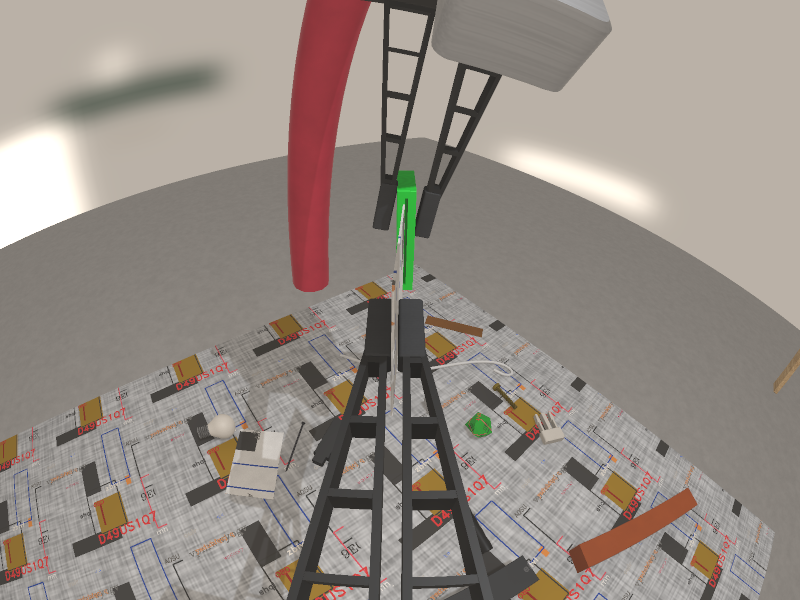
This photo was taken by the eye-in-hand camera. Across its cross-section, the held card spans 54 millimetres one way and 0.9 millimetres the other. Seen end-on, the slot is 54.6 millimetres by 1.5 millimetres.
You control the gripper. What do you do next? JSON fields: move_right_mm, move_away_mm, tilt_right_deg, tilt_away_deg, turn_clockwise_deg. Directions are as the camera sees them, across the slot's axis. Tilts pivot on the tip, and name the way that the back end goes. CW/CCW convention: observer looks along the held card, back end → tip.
{"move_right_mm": 1.5, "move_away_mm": 1.9, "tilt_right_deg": 2, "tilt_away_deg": 7, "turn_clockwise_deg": 0}
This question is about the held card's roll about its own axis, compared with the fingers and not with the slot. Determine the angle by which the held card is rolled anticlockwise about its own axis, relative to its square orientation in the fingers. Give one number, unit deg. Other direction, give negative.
0
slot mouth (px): x=405, y=244
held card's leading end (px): x=402, y=254
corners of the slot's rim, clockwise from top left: x=405, y=199, x=408, y=200, x=405, y=283, x=402, y=283
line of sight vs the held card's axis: 23 degrees
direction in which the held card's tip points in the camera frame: [0.06, -0.52, 0.85]
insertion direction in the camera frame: [0.02, -0.62, 0.79]
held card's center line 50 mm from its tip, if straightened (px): x=403, y=315
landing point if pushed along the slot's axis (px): x=402, y=241
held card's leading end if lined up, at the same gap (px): x=405, y=257
